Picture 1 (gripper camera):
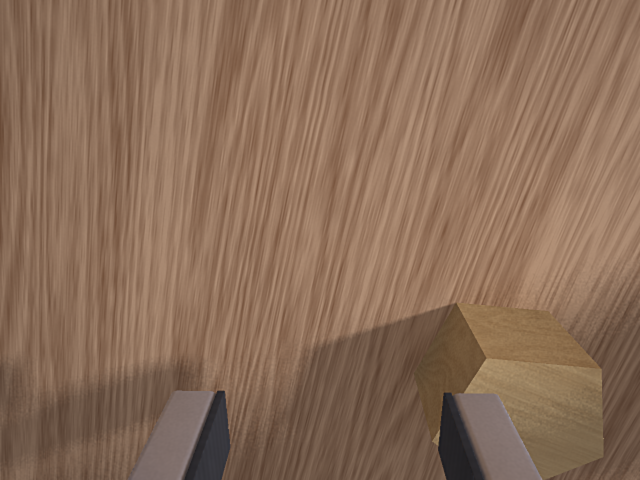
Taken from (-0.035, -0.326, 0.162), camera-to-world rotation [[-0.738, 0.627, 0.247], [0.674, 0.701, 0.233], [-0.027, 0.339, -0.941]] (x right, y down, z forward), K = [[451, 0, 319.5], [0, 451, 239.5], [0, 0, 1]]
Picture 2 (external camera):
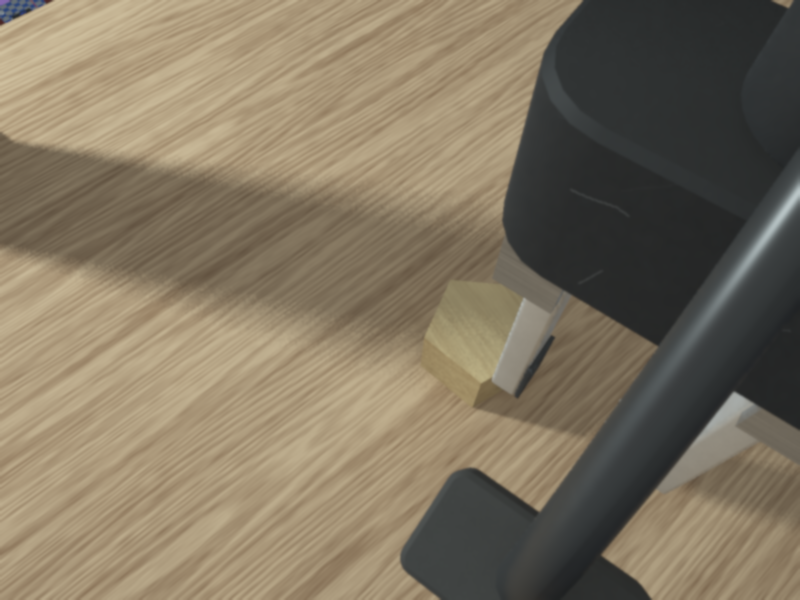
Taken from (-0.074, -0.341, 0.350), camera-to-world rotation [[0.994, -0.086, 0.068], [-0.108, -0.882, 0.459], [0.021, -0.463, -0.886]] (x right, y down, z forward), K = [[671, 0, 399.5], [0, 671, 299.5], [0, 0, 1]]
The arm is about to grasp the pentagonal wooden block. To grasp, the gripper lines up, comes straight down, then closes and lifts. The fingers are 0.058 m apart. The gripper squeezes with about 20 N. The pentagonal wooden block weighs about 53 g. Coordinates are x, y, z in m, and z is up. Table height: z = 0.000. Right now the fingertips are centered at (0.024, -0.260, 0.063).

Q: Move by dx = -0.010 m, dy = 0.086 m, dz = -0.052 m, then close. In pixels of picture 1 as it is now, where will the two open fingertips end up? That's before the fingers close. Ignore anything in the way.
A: (418, 441) and (557, 443)

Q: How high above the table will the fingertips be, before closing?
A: 0.010 m

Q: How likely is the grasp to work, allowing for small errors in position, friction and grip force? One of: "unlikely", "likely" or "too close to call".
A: unlikely
